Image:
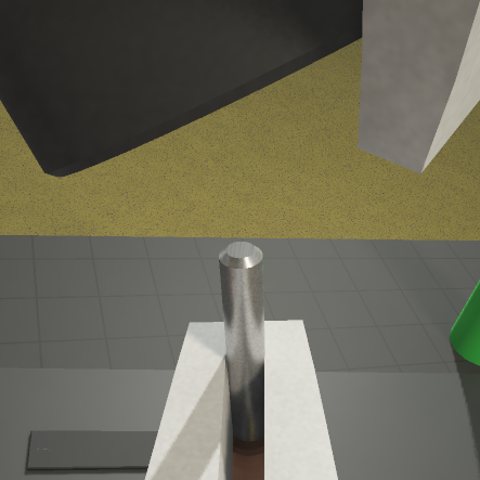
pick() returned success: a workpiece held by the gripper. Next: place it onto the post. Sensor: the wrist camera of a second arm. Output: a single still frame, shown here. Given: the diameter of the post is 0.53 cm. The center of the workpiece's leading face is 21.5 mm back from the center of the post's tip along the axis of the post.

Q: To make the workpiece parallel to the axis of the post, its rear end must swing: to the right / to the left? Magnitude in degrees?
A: Right, 23 degrees

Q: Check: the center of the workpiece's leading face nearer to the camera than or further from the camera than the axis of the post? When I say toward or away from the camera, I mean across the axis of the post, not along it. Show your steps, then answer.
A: Leading end at (249, 78), post at (240, 249)
Gap along the axis ≈ 21.5 mm
Pushed straight on, it lands at (256, 265)
Its miss has a component of 16.5 px nearer to the camera
Scale that way ≈ 4.96 px/mm
Offset = 16.5 / 4.96 = 3.3 mm
Answer: Nearer

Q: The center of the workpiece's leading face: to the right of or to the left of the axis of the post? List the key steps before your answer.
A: Leading end at (249, 78), post at (240, 249)
Gap along the axis ≈ 21.5 mm
Pushed straight on, it lands at (256, 265)
Its miss has a component of 15.0 px to the right
Scale that way ≈ 8.58 px/mm
Offset = 15.0 / 8.58 = 1.7 mm
Answer: Right

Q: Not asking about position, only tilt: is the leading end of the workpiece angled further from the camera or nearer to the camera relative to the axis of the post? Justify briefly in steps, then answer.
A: If it were straight, the workpiece would be seen about 69° from end-on
It's seen about 87° from end-on
Its rear end leans 87 - 69 = 18° further from the camera, so its leading end points nearer to the camera
Answer: Nearer
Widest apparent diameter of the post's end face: 29 px
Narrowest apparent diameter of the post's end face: 17 px
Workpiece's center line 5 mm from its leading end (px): (225, 25)
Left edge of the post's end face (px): (225, 250)
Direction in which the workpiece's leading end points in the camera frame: [0.41, 0.83, 0.38]
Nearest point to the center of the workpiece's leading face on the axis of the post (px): (230, 66)
